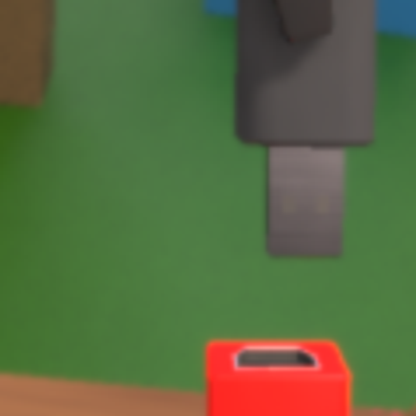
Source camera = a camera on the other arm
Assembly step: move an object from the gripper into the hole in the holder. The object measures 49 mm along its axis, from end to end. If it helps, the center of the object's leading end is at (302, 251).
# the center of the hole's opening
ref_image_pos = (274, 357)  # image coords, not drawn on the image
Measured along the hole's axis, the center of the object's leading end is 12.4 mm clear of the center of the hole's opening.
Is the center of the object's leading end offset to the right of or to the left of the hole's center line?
right

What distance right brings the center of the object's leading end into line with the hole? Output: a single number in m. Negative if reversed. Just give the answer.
-0.0028
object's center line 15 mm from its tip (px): (304, 114)
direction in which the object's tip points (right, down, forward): [0.00, 0.97, 0.25]
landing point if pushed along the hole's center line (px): (299, 360)
